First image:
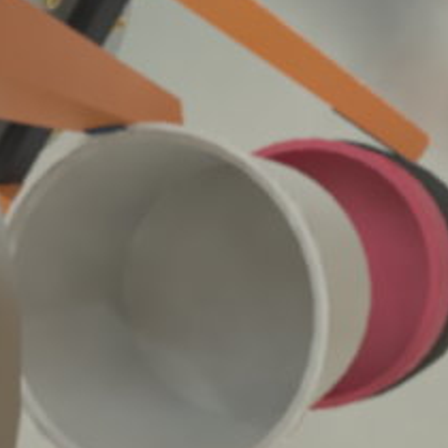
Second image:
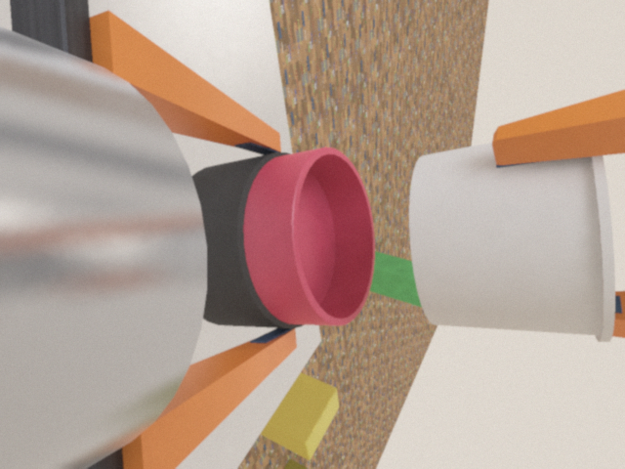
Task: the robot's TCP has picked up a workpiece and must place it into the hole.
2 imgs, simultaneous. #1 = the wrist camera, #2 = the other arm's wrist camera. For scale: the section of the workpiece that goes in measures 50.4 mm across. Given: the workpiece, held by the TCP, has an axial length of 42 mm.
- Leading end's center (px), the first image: x=239, y=291
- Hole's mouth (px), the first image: x=304, y=275
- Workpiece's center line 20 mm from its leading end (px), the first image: x=200, y=300
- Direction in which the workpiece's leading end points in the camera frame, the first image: [0.34, -0.08, 0.94]
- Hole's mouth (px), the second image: x=341, y=235
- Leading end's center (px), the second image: x=432, y=239
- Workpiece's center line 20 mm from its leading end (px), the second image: x=504, y=235
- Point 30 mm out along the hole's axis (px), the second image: x=429, y=228
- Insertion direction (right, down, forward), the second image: [-0.86, 0.07, 0.50]
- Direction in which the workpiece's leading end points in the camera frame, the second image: [-0.88, 0.07, 0.47]
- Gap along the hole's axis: 31 mm
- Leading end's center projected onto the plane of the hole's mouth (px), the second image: x=340, y=245
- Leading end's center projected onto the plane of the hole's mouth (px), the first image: x=291, y=284

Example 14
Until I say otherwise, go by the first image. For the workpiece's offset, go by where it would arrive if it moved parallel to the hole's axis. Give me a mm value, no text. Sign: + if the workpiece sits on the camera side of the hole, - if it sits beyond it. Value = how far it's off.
-3

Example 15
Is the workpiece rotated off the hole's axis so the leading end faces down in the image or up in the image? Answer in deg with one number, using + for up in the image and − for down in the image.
2

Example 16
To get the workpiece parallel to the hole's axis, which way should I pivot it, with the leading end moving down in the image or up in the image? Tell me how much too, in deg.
2° down

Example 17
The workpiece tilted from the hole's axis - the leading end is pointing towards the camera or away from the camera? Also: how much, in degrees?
2° away

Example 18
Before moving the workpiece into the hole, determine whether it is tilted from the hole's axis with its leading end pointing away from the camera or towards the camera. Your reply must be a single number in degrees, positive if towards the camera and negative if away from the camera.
-2
